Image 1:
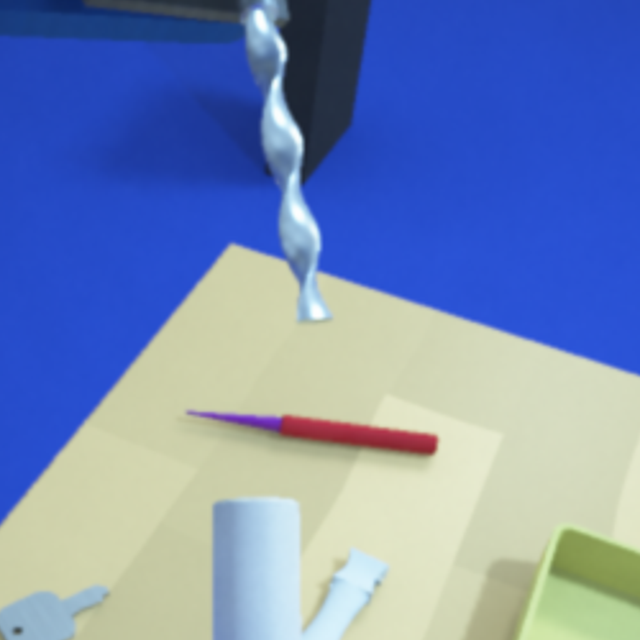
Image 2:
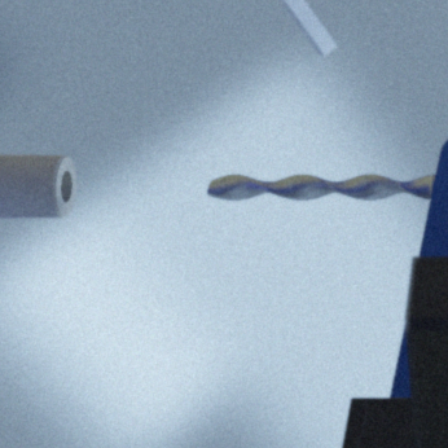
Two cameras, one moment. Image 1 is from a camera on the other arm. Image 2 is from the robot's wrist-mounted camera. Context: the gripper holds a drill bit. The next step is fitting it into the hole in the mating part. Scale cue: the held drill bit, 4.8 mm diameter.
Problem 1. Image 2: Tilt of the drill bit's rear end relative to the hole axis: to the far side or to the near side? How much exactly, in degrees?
Near side, 9°
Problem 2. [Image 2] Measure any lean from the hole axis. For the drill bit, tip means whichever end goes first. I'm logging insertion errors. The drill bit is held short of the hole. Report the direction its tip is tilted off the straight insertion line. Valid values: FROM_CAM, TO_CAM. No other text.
FROM_CAM
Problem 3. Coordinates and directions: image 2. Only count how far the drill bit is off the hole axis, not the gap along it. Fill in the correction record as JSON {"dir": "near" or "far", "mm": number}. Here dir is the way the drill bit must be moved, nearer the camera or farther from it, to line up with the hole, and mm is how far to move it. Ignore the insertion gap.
{"dir": "near", "mm": 7.5}
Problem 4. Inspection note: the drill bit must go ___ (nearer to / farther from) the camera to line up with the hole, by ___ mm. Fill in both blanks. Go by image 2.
Nearer to, 7.5 mm
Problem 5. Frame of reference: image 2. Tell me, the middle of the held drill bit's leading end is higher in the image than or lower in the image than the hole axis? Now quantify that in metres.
Lower, 0.0001 m
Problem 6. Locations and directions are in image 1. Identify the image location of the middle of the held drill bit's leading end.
x=314, y=320
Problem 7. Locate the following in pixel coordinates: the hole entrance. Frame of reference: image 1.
x=255, y=502
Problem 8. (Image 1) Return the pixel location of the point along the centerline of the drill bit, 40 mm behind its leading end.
x=258, y=10
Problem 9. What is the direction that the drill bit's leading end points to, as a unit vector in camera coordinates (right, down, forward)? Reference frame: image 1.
[0.17, 0.98, -0.10]
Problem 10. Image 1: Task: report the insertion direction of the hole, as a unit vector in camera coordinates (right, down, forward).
[0.01, 1.00, -0.07]
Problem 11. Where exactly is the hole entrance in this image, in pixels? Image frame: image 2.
x=66, y=186
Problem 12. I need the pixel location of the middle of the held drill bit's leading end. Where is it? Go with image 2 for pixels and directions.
x=211, y=187
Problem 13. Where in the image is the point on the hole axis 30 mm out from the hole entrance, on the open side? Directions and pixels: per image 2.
x=255, y=186
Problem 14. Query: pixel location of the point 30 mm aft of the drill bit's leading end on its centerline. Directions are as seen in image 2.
x=380, y=187
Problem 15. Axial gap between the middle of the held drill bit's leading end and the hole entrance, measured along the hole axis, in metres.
0.0216 m
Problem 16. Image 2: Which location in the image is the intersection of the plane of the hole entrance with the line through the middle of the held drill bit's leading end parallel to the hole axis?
x=81, y=187
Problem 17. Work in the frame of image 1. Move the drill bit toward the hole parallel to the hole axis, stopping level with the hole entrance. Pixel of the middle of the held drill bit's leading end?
x=317, y=500
